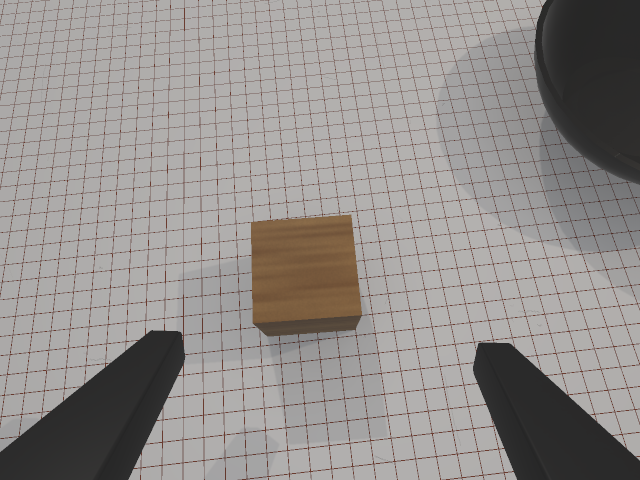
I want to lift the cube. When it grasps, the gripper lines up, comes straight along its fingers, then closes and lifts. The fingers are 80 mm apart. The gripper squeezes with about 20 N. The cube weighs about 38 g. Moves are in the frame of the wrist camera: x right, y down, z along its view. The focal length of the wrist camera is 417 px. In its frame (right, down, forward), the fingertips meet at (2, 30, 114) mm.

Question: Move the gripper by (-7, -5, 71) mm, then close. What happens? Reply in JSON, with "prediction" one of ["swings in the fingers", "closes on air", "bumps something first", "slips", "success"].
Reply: {"prediction": "success"}

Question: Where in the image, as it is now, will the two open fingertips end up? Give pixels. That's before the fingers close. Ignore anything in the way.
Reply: (219, 293) and (399, 299)

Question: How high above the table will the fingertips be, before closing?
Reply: 9 mm
